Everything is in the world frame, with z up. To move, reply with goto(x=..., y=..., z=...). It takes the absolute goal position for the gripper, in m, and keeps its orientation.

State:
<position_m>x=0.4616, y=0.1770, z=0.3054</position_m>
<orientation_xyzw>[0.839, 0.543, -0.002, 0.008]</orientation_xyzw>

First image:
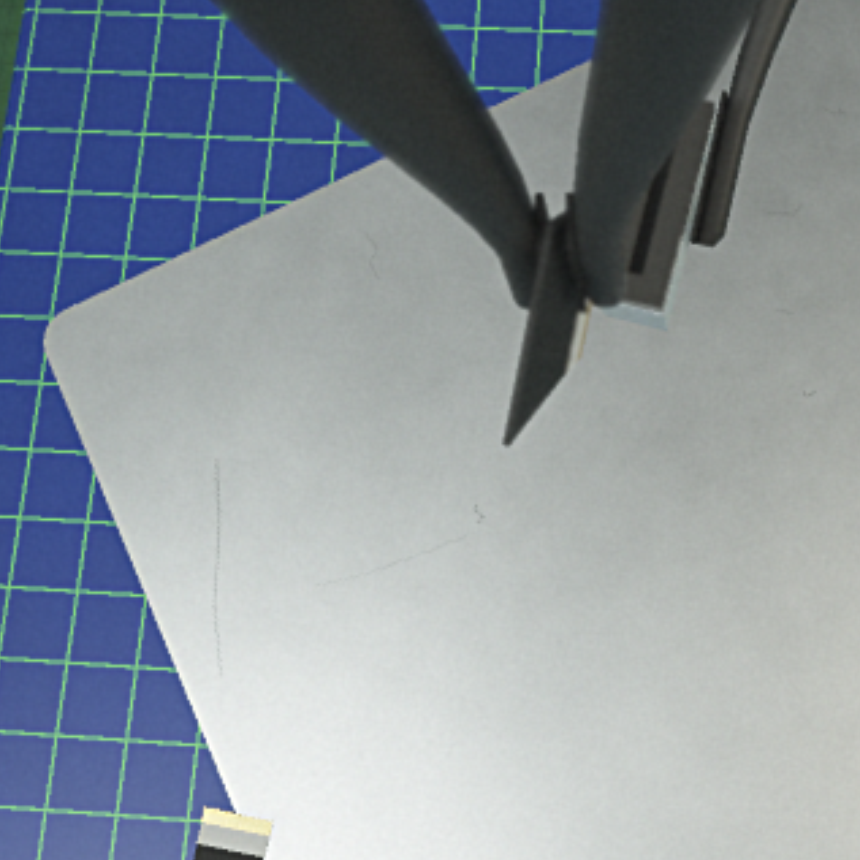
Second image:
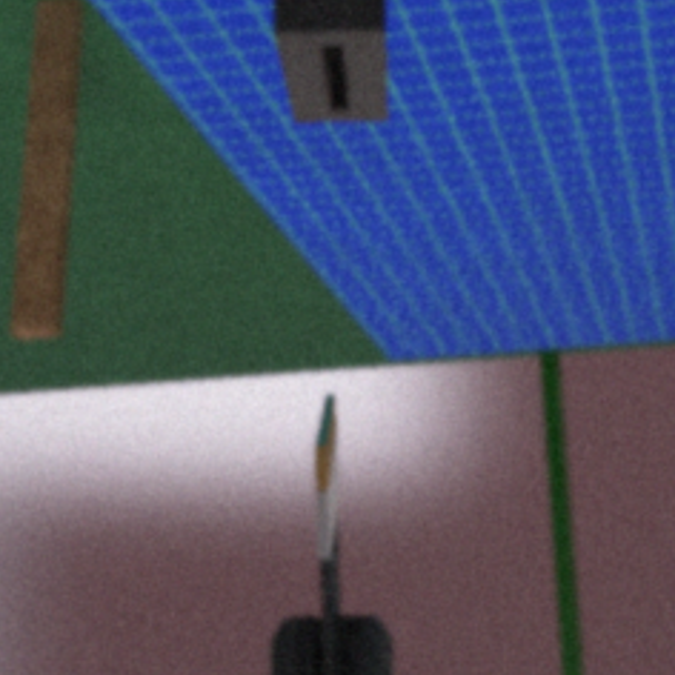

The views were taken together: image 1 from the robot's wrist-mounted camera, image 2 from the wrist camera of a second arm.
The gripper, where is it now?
x=0.4616, y=0.1770, z=0.3054
